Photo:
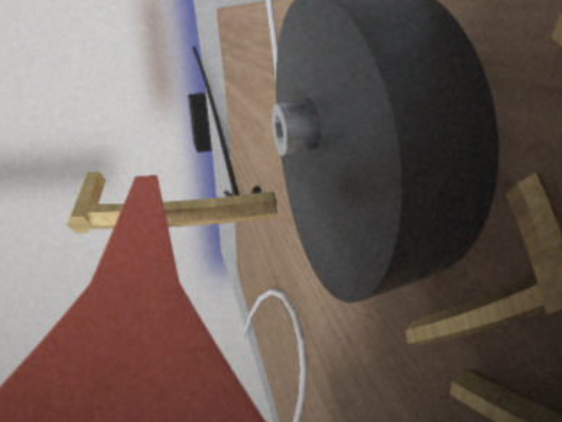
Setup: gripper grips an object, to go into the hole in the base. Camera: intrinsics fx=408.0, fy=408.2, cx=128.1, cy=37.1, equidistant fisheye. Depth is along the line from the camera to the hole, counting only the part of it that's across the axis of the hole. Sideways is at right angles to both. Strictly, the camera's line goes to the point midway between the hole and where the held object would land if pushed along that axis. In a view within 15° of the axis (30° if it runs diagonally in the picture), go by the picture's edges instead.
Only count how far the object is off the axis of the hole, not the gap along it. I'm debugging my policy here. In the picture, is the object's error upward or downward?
Downward
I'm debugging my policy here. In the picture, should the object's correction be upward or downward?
Upward
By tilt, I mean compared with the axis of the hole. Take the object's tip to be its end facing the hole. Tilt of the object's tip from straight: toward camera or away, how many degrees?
Toward, 4.4°
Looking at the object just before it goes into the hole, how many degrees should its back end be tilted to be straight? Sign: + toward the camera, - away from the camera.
+4.4°
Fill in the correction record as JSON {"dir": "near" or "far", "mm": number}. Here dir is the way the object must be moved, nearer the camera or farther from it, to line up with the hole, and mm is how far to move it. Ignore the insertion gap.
{"dir": "near", "mm": 7.8}
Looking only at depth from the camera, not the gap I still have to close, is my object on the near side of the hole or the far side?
It's on the far side.
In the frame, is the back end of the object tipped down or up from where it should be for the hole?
up
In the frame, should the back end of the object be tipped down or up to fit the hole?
down
